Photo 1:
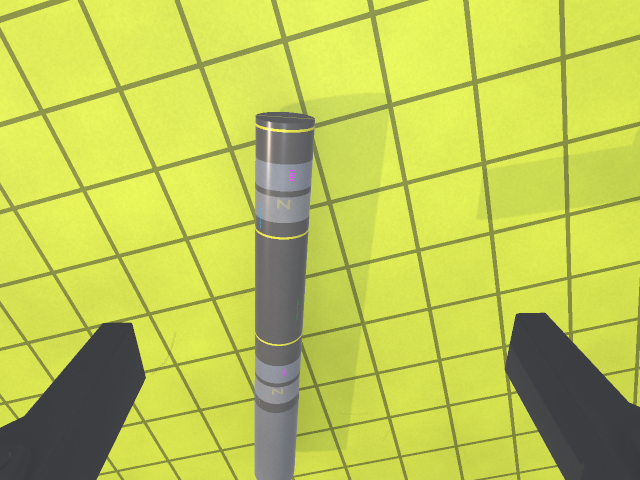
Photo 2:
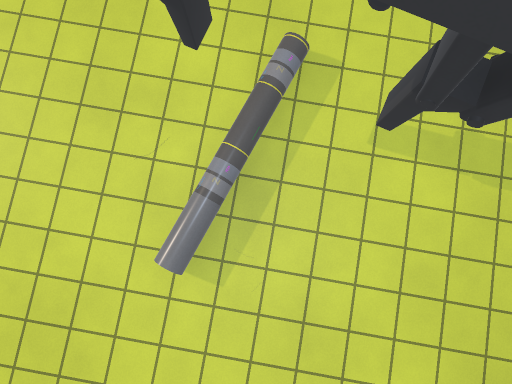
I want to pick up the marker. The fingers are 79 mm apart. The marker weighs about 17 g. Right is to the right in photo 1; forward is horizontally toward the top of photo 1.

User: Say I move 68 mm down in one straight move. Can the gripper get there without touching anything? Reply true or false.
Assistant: false

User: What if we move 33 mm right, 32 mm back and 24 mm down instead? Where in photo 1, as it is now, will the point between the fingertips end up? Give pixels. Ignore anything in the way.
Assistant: (433, 379)

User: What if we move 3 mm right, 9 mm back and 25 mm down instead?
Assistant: (333, 314)
